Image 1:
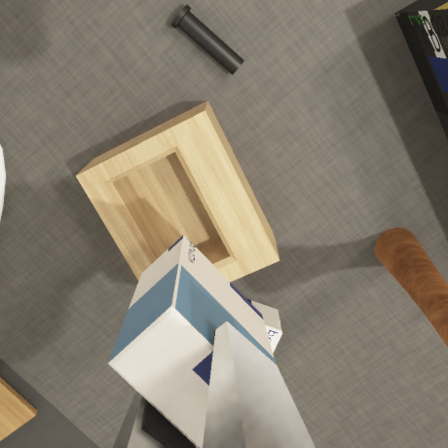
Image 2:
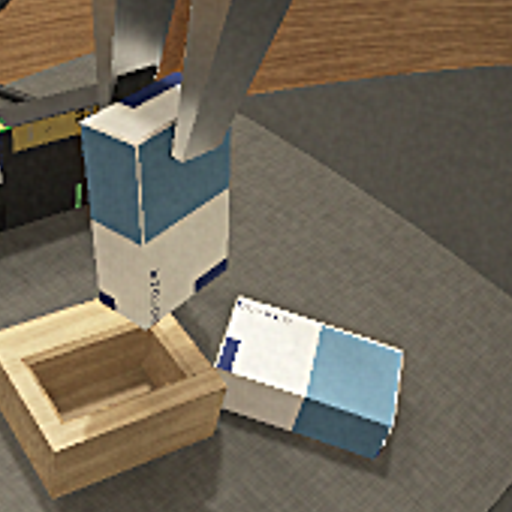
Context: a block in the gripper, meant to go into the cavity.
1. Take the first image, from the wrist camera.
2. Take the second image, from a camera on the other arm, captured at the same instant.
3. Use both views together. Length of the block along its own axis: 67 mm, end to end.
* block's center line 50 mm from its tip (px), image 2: (159, 155)
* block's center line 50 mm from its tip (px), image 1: (201, 360)
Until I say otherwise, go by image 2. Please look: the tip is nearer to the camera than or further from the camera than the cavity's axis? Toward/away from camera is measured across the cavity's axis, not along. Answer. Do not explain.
further
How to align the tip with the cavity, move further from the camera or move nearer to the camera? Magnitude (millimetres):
nearer, 15.1 mm
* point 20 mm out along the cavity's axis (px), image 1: (166, 241)
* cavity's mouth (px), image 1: (172, 222)
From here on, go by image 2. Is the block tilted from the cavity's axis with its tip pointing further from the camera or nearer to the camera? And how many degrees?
nearer, 1.1°
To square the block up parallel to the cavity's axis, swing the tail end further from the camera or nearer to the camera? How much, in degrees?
nearer, 1.1°
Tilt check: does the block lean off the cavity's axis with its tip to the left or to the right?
right
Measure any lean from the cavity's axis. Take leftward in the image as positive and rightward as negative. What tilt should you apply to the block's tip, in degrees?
8.1°
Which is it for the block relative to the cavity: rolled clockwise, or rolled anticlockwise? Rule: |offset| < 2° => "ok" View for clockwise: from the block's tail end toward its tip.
anticlockwise
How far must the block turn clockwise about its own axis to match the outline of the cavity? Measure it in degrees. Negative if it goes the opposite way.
+16.8
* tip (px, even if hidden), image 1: (202, 293)
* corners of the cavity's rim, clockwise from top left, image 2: (28, 361), (148, 320), (188, 372), (64, 418)
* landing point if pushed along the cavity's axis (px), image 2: (156, 340)
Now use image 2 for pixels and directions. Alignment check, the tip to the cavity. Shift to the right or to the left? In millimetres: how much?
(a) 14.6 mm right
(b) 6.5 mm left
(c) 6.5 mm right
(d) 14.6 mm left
d
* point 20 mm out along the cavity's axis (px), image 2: (113, 324)
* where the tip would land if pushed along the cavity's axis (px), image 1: (205, 262)
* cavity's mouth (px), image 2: (108, 366)
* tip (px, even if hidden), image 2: (164, 287)
